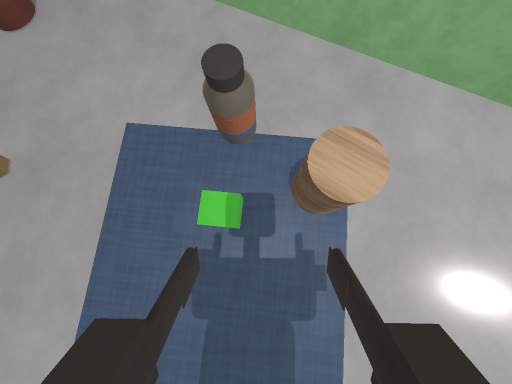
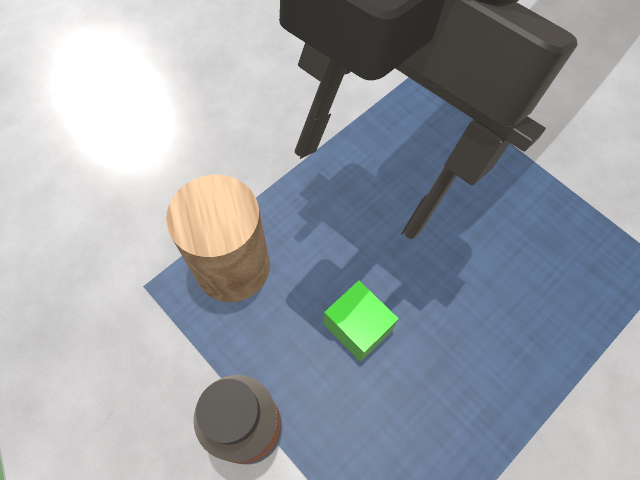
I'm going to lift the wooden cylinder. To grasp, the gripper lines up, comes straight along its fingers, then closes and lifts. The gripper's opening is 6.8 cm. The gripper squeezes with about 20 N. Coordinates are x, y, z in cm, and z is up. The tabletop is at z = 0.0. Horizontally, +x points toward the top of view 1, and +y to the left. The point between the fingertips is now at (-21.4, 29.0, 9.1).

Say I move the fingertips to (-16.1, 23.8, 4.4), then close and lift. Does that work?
Yes.
